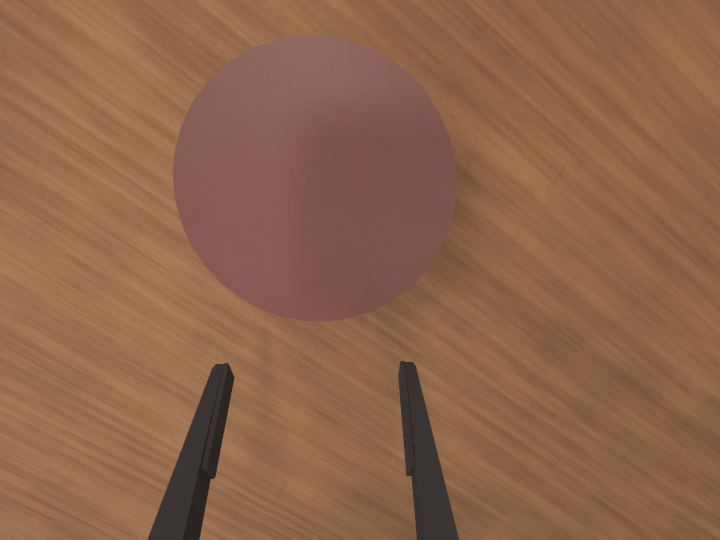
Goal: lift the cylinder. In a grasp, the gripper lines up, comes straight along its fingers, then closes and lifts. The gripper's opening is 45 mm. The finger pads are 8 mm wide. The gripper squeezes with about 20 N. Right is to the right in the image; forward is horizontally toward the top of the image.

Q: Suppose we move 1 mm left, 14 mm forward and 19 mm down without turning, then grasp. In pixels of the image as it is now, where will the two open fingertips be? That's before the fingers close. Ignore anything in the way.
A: (241, 295) and (391, 294)

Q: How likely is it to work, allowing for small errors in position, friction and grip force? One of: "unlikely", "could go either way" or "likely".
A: unlikely

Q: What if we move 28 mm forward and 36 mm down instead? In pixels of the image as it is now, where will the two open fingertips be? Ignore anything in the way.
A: (252, 237) and (390, 236)

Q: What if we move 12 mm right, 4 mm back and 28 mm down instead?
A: (291, 334) and (426, 333)

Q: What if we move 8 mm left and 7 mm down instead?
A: (208, 357) and (367, 356)

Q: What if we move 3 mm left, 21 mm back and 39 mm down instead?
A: (256, 364) and (378, 363)

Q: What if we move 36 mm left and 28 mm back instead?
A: (115, 456) and (272, 454)

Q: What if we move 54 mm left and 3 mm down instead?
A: (38, 365) and (203, 363)
